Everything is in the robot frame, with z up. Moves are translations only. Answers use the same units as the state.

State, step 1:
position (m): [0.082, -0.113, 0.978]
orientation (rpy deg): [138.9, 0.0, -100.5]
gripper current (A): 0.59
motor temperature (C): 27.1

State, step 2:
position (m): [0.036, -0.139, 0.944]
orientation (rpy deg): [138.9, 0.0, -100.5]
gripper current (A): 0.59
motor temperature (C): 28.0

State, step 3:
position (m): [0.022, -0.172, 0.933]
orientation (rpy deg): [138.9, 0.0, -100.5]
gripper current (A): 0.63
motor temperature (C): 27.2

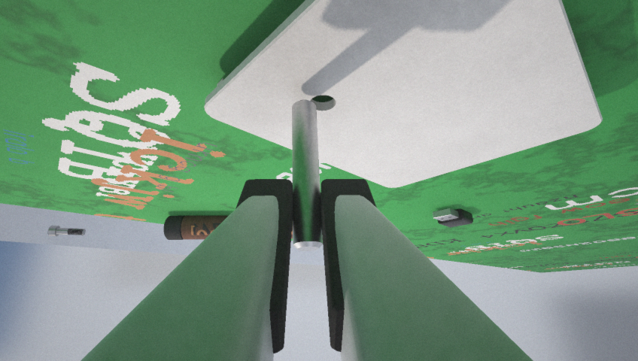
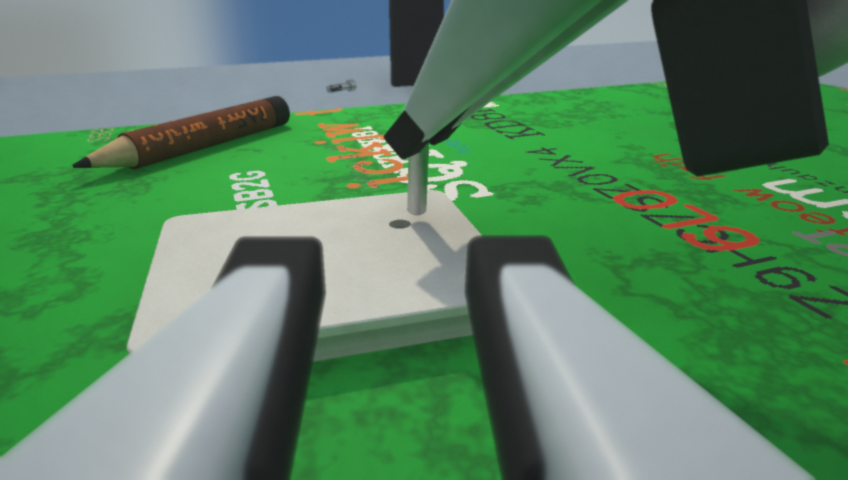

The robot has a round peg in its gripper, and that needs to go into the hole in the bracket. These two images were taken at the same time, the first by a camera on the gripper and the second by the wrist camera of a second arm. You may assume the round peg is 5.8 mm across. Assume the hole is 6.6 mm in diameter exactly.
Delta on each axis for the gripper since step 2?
[-0.014, -0.033, -0.011]
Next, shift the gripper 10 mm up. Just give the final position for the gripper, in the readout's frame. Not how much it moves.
[0.022, -0.172, 0.943]
